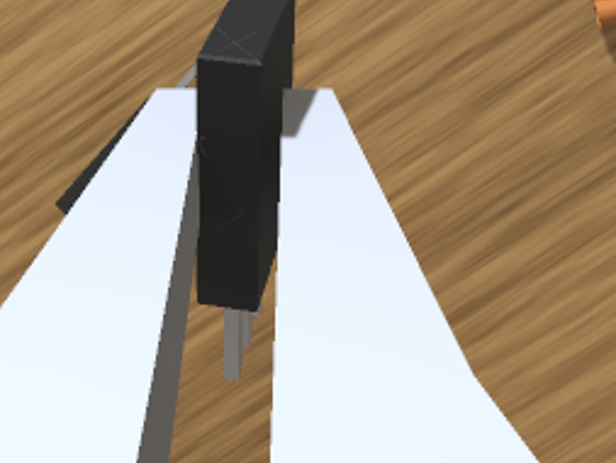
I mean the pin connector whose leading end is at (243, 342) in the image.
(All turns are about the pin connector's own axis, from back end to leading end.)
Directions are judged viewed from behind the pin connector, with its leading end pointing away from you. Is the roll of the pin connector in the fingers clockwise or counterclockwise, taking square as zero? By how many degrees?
clockwise, 10.2°
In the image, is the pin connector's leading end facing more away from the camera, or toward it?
away
